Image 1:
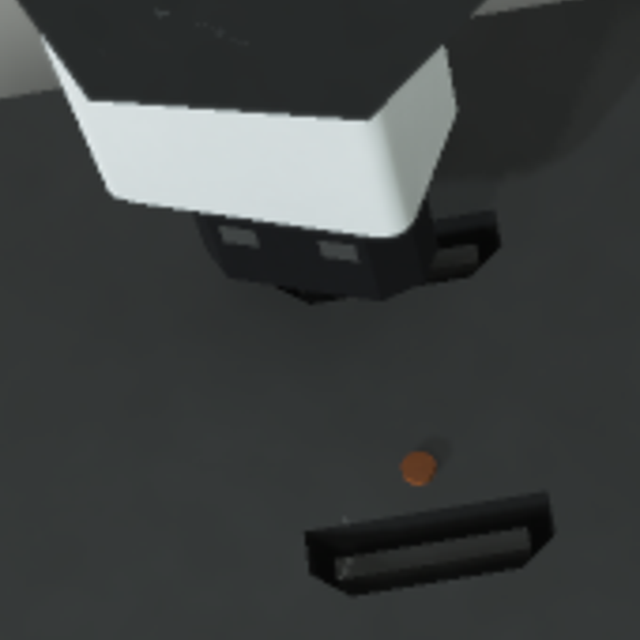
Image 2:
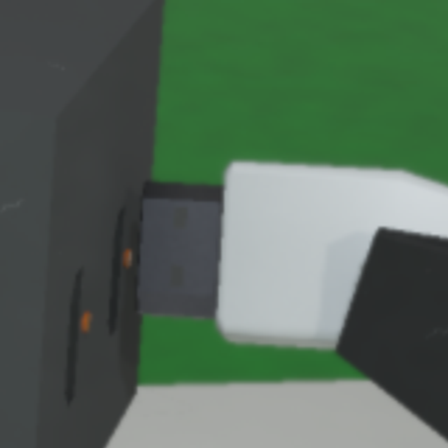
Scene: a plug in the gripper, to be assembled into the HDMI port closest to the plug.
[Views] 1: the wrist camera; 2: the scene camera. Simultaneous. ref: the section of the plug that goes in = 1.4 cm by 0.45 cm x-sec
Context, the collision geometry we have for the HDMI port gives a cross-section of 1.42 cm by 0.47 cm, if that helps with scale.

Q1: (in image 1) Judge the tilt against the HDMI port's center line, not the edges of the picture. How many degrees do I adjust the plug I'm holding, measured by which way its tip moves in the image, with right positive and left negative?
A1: -3°
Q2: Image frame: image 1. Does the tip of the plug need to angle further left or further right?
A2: Further left
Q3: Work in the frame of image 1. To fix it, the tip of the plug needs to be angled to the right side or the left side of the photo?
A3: It needs to be angled to the left side.
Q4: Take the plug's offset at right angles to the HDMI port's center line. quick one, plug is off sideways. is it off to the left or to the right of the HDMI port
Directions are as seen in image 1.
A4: to the left
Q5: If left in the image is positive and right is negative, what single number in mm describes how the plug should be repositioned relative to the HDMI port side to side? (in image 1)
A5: -4.1 mm
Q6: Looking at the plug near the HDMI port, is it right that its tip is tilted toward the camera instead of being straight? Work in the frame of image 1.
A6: Yes
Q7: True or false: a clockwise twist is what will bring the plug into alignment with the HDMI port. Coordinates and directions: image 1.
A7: False
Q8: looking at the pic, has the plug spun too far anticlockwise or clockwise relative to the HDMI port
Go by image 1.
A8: clockwise
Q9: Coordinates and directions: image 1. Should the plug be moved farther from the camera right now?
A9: Yes
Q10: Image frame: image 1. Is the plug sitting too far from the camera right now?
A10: No
